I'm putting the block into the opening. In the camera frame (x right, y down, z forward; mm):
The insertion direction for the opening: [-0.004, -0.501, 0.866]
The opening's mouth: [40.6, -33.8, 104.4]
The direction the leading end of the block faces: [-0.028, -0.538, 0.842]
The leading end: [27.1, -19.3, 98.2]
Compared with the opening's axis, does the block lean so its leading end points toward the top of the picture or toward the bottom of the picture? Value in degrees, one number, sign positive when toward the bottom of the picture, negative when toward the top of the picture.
-3

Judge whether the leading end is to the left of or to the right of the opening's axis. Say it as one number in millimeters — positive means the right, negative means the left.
-13.5

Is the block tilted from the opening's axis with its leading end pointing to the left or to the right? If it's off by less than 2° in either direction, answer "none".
none

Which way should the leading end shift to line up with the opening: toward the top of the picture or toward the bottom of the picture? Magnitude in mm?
9.4 mm up
